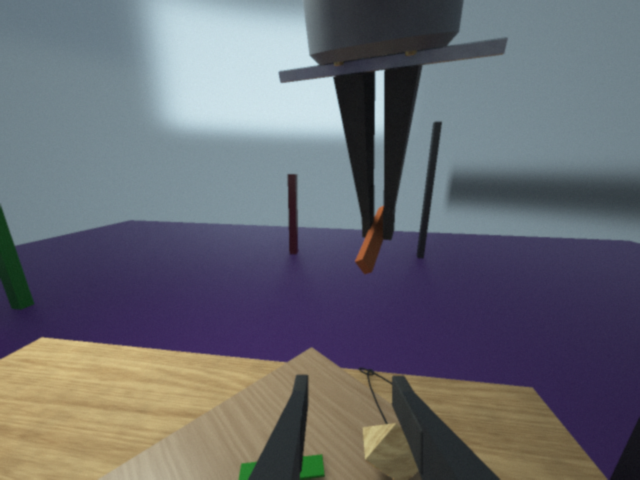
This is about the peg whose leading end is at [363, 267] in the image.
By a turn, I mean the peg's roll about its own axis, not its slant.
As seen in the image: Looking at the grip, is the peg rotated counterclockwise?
yes
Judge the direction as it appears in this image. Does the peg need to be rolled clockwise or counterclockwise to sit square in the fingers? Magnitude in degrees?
clockwise, 32 degrees
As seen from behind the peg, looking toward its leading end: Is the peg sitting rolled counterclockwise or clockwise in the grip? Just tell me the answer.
clockwise
